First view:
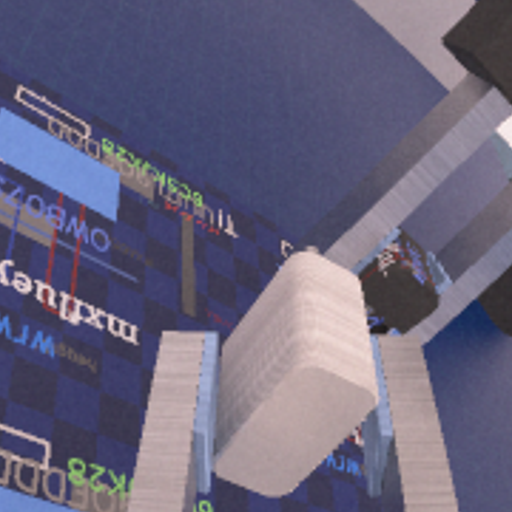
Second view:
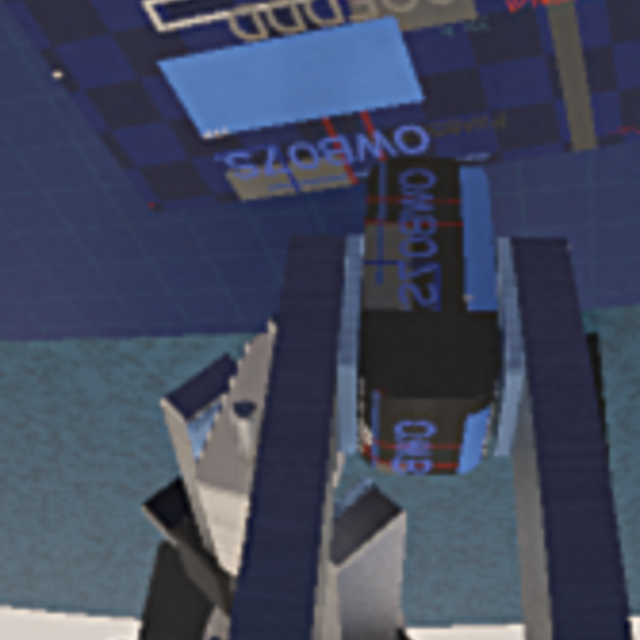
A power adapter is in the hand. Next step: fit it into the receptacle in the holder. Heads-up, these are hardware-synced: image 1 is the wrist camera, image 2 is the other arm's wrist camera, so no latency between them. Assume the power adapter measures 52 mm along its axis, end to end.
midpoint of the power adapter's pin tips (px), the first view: (288, 281)
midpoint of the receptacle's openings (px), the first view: (351, 352)
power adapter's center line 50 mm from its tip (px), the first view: (291, 431)
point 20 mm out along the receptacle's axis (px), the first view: (357, 403)
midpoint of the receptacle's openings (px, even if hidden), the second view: (443, 329)
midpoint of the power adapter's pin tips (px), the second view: (262, 362)
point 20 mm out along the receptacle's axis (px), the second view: (436, 396)
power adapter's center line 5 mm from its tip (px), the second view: (265, 380)
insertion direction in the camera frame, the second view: [-0.06, -0.75, -0.66]
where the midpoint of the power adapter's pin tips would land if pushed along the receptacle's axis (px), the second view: (261, 350)
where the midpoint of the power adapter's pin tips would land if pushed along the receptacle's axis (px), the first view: (287, 273)

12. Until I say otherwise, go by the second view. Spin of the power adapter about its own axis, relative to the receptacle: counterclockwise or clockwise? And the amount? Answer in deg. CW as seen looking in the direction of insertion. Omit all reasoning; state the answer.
counterclockwise, 13 degrees

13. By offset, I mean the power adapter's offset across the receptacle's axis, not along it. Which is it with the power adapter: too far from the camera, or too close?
Too close to the camera, 4 mm.

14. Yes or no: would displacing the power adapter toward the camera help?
No

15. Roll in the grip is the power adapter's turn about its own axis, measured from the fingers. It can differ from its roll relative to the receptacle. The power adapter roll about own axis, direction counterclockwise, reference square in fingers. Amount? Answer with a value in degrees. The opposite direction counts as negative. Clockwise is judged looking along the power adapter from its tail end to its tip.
-30

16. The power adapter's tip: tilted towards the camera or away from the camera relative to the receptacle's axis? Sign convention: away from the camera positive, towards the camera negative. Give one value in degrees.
0
